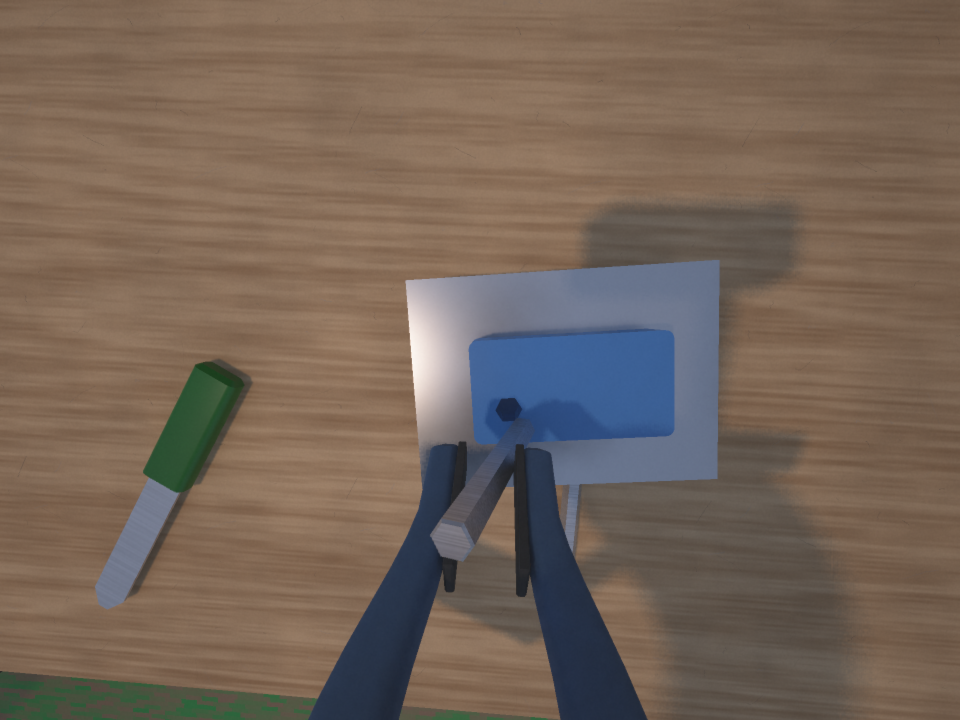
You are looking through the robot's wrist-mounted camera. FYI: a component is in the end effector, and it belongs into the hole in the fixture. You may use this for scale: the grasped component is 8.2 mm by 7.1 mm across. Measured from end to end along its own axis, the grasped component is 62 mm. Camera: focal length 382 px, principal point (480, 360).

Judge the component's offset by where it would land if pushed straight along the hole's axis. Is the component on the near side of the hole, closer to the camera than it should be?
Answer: No
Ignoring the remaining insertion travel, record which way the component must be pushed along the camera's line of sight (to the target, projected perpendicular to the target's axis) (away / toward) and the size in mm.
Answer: Toward, 6.5 mm
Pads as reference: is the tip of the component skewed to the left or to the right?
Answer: right
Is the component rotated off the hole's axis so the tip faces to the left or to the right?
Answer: right
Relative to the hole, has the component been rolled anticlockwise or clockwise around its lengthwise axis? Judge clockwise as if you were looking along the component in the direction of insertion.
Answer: clockwise
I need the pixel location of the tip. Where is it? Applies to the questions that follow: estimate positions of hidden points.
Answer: (522, 428)
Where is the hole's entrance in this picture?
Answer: (508, 409)
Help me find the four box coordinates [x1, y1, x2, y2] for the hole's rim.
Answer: [495, 397, 521, 421]
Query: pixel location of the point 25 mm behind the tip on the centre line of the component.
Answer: (503, 458)
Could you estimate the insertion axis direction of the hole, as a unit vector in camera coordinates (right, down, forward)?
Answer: [0.04, -0.11, 0.99]
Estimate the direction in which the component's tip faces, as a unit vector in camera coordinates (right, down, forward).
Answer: [0.30, -0.14, 0.94]
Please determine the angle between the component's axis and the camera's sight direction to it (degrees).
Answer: 21
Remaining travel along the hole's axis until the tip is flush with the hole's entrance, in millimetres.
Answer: Hard to tell from nearly end-on: roughly 0 to 4 mm. A look from the side would help.
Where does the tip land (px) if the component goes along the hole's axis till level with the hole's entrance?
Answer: (522, 427)
